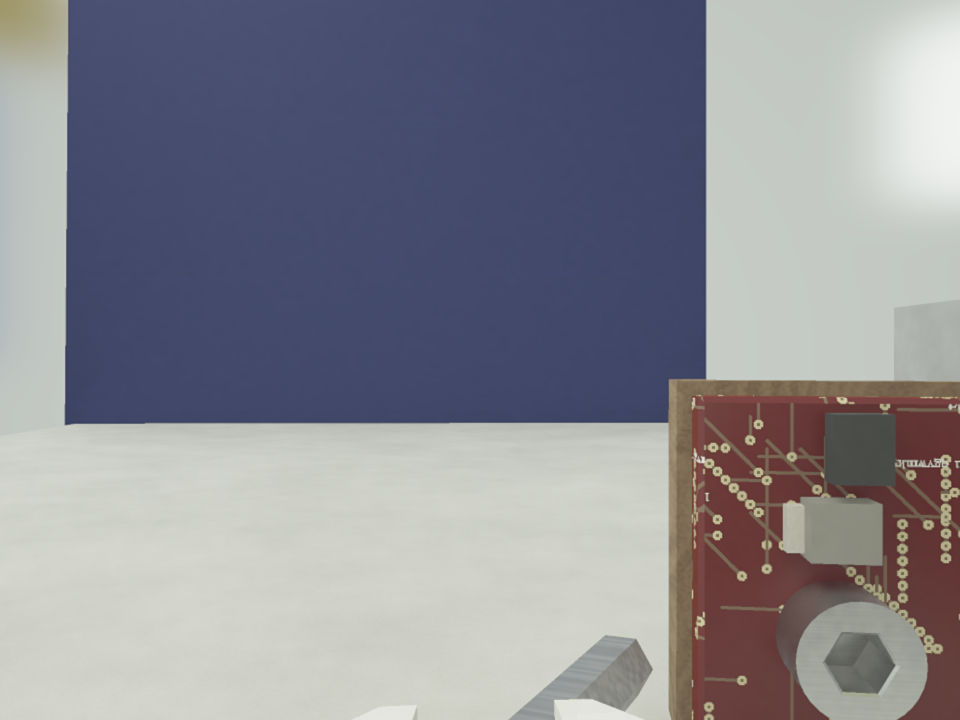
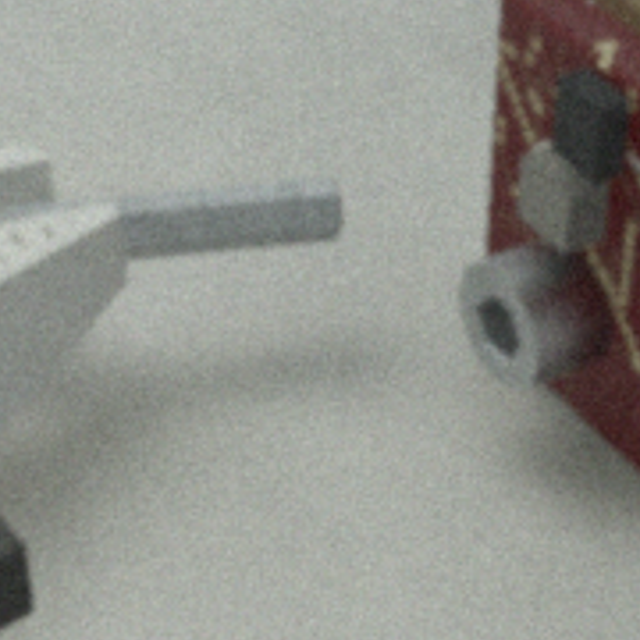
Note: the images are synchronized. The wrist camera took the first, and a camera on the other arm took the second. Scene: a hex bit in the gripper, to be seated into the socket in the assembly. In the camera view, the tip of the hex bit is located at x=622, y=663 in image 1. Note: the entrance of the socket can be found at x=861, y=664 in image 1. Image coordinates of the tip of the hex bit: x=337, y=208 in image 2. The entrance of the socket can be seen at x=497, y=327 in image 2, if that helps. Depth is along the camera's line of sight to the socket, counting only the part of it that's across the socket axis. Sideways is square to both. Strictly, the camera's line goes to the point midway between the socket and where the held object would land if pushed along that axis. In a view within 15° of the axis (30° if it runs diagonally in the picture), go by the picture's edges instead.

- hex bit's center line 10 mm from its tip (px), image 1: x=599, y=687
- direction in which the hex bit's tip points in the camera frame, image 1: [0.46, 0.02, 0.89]
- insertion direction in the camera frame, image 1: [0.12, 0.01, 0.99]
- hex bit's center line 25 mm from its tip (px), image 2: x=162, y=225
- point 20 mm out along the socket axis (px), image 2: x=366, y=377
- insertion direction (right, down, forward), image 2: [0.87, -0.30, 0.38]
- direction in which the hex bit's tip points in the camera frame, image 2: [0.99, -0.10, 0.12]
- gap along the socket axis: 4 mm
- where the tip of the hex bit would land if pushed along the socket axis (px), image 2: x=362, y=199
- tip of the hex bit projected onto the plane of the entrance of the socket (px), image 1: x=621, y=653
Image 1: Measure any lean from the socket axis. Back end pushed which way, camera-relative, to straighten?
Away from the camera.
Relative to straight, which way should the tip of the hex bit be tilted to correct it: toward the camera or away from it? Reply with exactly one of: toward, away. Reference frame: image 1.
toward
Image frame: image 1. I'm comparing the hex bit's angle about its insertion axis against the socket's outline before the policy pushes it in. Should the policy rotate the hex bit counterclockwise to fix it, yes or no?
No.
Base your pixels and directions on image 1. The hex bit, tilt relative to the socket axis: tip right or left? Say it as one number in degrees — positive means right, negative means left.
17
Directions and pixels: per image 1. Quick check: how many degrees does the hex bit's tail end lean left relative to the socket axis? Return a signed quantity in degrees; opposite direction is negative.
17
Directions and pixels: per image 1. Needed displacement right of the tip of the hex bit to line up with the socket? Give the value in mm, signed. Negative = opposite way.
29
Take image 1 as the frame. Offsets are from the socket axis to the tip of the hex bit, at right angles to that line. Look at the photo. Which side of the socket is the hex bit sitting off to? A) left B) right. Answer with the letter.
A
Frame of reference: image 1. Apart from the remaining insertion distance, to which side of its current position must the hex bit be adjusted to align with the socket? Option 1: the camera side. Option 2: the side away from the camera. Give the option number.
2
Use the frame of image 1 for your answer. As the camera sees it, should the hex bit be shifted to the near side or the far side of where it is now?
the far side
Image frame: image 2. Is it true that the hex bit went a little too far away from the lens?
Yes
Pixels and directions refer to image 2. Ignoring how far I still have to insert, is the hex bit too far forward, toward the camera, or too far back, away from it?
It's too far back.
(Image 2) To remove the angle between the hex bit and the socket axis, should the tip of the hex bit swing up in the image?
yes
